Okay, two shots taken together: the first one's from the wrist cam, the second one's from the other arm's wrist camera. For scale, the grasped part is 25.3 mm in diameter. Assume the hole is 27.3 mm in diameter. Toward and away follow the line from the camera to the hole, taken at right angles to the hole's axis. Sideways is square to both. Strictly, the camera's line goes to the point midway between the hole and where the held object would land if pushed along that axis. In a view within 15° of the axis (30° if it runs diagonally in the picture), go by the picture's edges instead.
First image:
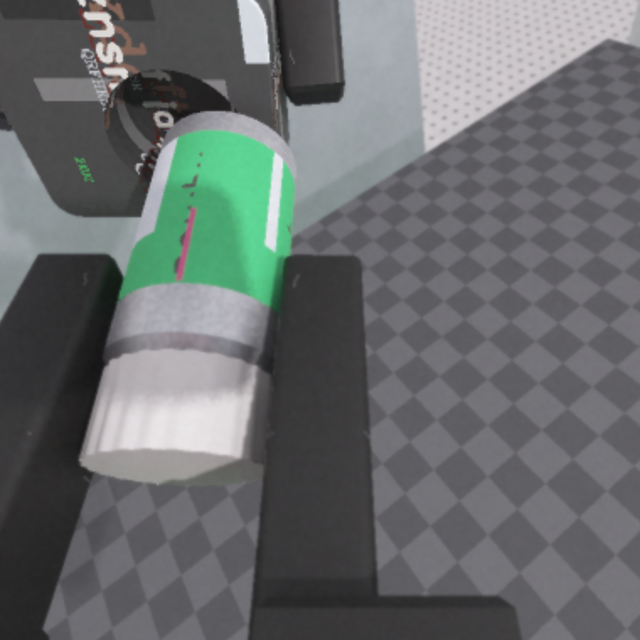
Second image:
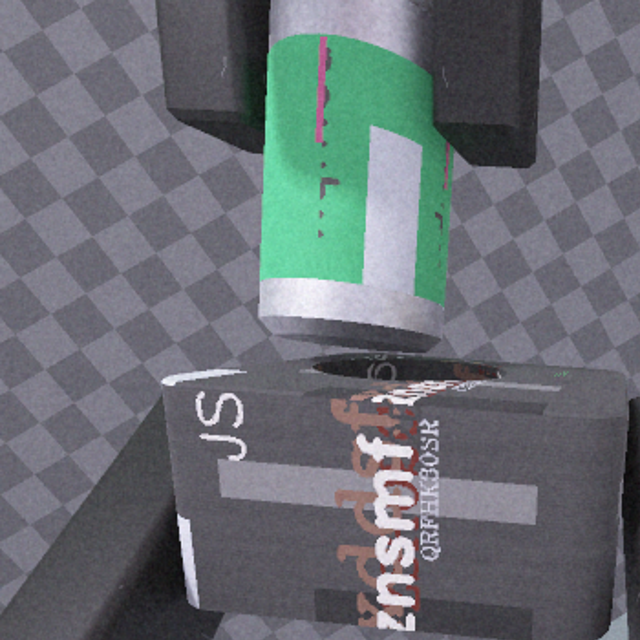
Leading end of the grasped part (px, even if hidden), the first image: (231, 158)
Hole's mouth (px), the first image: (178, 139)
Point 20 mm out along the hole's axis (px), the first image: (153, 205)
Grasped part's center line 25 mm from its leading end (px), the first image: (213, 264)
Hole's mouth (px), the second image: (415, 368)
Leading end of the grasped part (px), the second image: (355, 344)
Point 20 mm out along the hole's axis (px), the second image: (414, 225)
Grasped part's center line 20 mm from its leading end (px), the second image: (362, 210)
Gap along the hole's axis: 2.8 mm
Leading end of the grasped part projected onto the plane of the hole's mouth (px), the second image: (356, 362)
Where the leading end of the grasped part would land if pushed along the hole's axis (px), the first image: (233, 150)
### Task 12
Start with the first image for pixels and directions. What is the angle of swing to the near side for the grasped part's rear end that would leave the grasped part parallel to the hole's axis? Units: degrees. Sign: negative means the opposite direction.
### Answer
9
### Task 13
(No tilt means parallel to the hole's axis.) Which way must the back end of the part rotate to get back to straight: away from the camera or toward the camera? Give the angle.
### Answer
Toward the camera, 9°
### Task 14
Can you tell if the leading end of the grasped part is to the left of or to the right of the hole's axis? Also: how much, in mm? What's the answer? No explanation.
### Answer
10.3 mm right
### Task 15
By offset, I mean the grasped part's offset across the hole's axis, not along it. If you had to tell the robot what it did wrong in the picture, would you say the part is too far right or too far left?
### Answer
I'd say it's too far right.
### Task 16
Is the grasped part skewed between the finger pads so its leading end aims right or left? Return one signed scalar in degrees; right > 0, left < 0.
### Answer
0
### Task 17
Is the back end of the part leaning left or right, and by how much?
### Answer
Right, 4°
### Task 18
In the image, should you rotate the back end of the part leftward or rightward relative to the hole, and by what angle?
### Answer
Leftward, 4°
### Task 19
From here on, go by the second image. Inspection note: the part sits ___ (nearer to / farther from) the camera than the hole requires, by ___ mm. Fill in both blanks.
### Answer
Farther from, 6.4 mm
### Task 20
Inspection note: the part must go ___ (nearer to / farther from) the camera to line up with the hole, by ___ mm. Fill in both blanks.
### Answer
Nearer to, 6.4 mm
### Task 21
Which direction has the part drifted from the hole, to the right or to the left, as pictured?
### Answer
It has drifted to the left.
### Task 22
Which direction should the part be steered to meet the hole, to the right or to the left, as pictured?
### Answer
It should be steered to the right.
